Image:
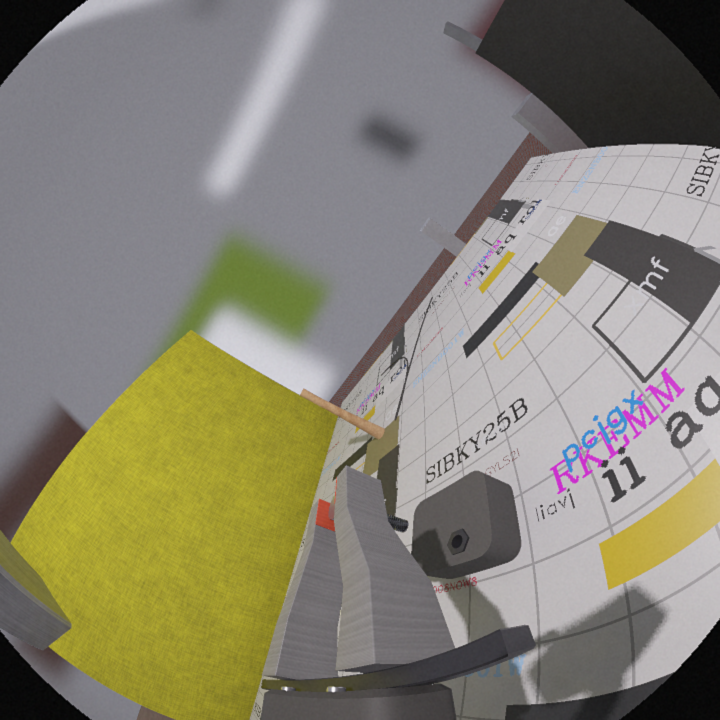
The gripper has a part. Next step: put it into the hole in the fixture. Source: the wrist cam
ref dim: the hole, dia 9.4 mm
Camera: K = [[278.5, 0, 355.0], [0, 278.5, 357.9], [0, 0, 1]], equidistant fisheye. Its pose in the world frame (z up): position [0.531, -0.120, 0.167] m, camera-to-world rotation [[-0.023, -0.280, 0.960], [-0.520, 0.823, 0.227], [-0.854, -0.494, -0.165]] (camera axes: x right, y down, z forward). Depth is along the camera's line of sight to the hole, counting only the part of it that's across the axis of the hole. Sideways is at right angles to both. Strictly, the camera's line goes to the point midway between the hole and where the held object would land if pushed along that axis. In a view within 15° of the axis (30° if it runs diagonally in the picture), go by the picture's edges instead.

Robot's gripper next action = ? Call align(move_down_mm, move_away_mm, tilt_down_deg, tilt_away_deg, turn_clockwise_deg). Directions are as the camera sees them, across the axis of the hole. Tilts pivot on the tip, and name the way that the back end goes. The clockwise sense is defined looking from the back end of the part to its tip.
align(0.6, 0.3, 0, 0, 0)
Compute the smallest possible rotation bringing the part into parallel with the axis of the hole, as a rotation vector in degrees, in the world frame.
[0, 0, 0]
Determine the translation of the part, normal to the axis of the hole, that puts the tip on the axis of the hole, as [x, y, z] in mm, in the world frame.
[-0.2, 0.6, 0.0]
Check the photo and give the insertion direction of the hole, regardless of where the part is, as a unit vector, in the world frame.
[0.00, 0.00, -1.00]
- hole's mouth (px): (456, 541)
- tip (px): (404, 526)
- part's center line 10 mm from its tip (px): (390, 521)
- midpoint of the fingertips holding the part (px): (344, 495)
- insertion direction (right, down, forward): [0.85, 0.49, 0.16]
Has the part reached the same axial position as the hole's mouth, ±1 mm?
no
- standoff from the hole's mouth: 42.4 mm
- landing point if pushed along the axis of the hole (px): (457, 540)
